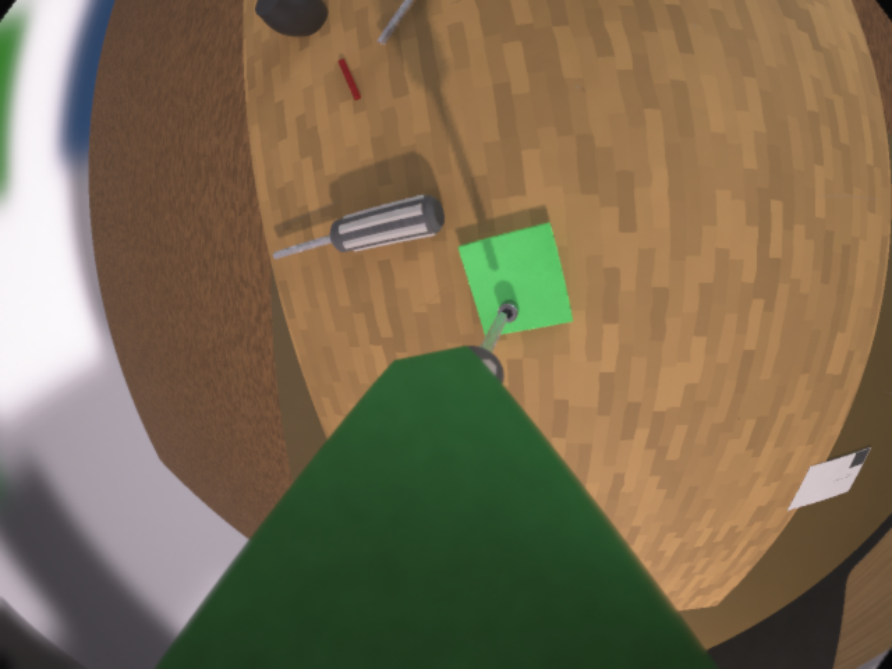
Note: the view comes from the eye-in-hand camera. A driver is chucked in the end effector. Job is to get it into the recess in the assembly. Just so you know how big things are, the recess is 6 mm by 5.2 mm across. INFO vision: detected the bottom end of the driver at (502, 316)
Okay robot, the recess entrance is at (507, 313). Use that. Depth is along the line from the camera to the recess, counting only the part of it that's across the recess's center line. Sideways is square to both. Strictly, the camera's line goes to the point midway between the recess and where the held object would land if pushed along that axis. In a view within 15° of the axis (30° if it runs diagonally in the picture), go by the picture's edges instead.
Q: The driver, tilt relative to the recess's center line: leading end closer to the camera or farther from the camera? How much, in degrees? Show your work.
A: If it were straight, the driver would be seen about 23° from end-on
It's seen about 20° from end-on
Its rear end leans 23 - 20 = 3° closer to the camera, so its leading end points farther from the camera
Answer: 3° farther

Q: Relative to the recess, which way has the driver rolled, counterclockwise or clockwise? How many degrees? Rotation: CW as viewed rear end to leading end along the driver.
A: Can't tell exactly from this view: probably between 20° clockwise and 13° counterclockwise. I'd look again from closer, or from another side.

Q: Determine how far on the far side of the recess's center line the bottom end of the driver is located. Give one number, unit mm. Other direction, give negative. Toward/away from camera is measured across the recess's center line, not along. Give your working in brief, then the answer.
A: Leading end at (502, 316), recess at (507, 313)
Gap along the axis ≈ 7.3 mm
Pushed straight in, it lands at (504, 311)
Its miss has a component of 0.4 px closer to the camera
Scale that way ≈ 1.85 px/mm
Offset = 0.4 / 1.85 = 0.2 mm
Answer: -0.2

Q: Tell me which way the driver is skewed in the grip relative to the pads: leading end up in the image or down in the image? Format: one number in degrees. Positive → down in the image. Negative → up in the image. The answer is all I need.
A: 3

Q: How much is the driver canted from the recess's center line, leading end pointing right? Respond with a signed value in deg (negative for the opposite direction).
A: 0

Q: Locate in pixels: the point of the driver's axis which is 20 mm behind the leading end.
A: (495, 331)

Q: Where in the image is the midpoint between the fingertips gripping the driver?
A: (445, 411)

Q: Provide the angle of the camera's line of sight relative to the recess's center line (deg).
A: 22

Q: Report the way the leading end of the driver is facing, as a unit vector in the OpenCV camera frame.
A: [0.30, -0.35, 0.89]

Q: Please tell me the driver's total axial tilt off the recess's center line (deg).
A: 3

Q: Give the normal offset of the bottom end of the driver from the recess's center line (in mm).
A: 1.7
